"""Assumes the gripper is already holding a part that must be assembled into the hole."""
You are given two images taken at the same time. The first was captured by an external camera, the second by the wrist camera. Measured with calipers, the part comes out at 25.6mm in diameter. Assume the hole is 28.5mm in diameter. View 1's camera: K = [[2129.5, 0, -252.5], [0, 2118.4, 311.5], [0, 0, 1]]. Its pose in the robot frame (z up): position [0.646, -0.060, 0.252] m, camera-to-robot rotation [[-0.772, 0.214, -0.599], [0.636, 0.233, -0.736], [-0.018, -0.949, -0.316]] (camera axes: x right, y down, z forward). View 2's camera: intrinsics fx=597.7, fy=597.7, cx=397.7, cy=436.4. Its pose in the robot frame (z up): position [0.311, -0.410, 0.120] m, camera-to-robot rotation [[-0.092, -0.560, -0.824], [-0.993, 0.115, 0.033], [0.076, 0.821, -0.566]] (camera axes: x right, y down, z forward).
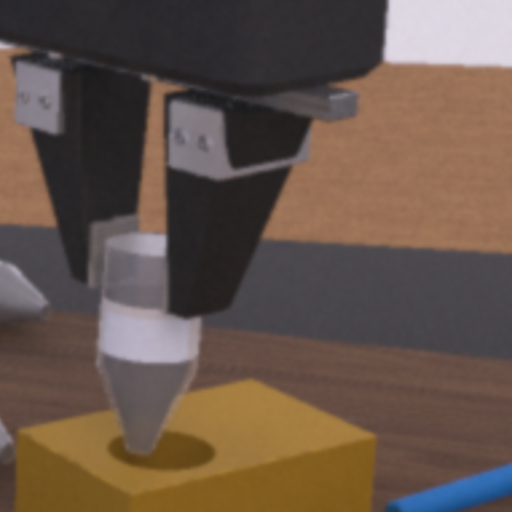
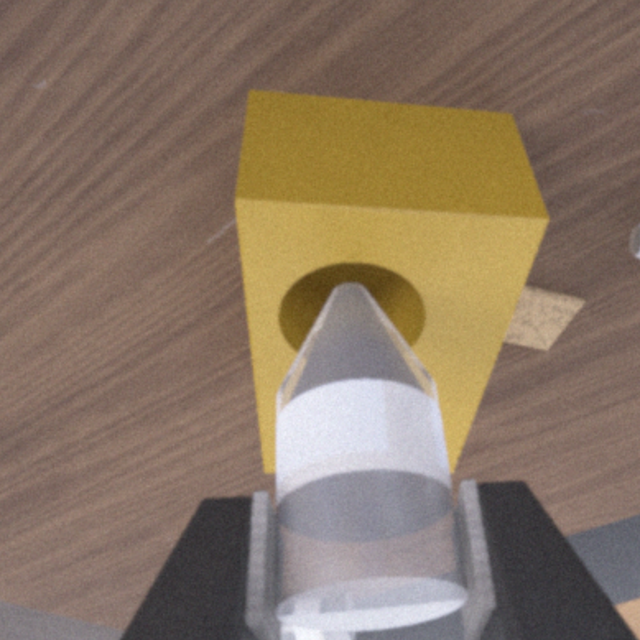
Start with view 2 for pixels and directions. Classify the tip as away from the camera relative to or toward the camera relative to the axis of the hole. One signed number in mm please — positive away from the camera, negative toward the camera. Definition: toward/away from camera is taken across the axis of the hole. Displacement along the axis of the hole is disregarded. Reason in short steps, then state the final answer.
View 2: tip at (349, 295), hole at (352, 321)
View 1: tip at (139, 450), hole at (161, 450)
Let g be the gap along the axis, d the offset away from view 2's camera, and s the offset to the right in view 2
s ≈ -0.3 mm
In view 2 it looks -4.6 mm out along the axis: 0.7 g + 0.72 d = -4.6
In view 1 it looks -5.7 mm across the axis (right is positive): 0.72 d - 0.69 s = -5.7
Solving: g = 1.9 mm, d = -8.2 mm
Answer: -8.2

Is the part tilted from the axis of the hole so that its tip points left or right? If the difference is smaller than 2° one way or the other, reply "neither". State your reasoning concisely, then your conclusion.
Tip at (349, 295)
50 mm back along its center line: (369, 561)
If it were straight, that would be at (361, 552)
The difference has a component of 8.2 px right
At about 7.36 px/mm, that's 8.2 / 7.36 = 1.1 mm
Its back end leans asin(1.1 / 50) = 1° that way, so its tip points left
Answer: neither

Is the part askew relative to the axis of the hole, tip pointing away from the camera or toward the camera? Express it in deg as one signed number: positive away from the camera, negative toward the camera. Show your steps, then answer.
Tip at (349, 295)
50 mm back along its center line: (369, 561)
If it were straight, that would be at (361, 552)
The difference has a component of 10.7 px away from the camera
At about 2.97 px/mm, that's 10.7 / 2.97 = 3.6 mm
Its back end leans asin(3.6 / 50) = 4° that way, so its tip points toward the camera
Answer: -4

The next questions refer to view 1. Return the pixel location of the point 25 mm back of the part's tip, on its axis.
(146, 360)

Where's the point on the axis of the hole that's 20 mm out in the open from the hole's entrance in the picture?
(164, 380)

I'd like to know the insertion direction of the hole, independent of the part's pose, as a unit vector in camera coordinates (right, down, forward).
[0.02, 0.95, 0.32]

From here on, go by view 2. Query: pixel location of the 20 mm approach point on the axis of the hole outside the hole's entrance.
(356, 402)

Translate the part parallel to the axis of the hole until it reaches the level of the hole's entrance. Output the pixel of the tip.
(349, 288)

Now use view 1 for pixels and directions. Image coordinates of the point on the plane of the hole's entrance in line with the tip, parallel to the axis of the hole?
(139, 457)
